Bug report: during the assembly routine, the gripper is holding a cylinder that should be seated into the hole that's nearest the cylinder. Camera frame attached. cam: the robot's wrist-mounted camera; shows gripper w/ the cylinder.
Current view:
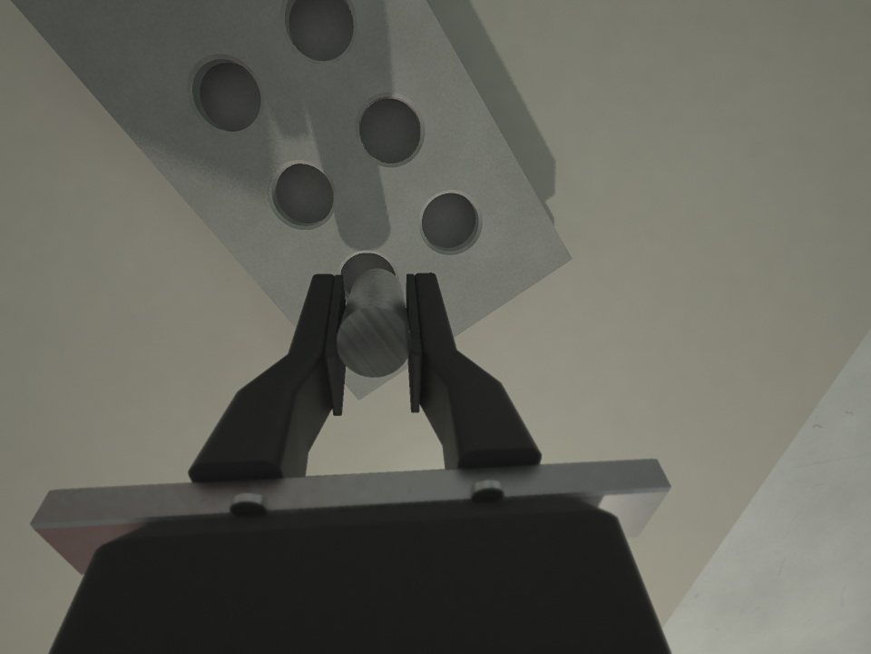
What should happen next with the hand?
Tilt the cylinder's back end 4° away from the viewer, pivoting on its tip. Move the cylinder 3.2 mm to the left. Then push it straight in.
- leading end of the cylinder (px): (377, 293)
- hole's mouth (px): (367, 281)
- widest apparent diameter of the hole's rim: 57 px
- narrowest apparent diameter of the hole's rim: 54 px
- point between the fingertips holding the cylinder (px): (376, 303)
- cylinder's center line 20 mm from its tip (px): (376, 311)
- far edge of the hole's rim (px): (365, 307)
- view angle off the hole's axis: 15°
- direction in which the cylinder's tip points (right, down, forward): [-0.10, -0.29, 0.95]
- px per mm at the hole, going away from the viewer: 3.1
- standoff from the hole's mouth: 10.2 mm
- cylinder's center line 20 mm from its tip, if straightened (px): (375, 316)
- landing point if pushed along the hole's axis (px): (377, 284)
